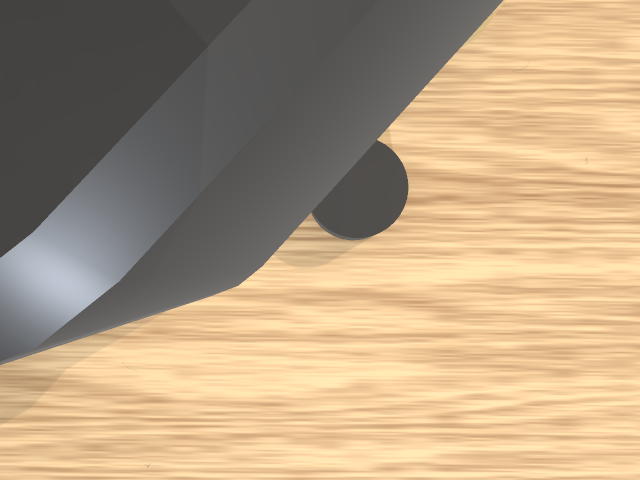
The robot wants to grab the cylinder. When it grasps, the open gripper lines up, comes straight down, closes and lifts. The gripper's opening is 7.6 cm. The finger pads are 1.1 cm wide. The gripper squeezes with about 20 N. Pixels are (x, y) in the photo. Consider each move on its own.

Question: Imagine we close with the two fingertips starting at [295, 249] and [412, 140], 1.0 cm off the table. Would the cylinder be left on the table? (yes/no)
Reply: no

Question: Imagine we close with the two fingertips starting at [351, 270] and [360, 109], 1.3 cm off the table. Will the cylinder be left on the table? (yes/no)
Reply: no

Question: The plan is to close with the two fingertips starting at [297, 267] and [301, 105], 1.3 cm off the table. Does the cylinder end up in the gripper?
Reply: No

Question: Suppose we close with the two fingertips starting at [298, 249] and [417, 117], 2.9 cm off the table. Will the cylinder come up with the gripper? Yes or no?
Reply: No

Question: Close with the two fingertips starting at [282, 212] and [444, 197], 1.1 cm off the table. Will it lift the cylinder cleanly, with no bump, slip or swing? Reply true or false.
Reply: true

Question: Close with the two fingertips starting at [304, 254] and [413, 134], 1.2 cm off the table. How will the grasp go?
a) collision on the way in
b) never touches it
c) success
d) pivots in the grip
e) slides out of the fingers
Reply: c

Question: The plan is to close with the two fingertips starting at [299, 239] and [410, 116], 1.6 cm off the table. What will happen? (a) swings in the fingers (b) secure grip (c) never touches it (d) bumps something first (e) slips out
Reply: b

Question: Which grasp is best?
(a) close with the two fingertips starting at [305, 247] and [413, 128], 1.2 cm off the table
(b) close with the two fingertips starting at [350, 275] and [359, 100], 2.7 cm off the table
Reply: (a)
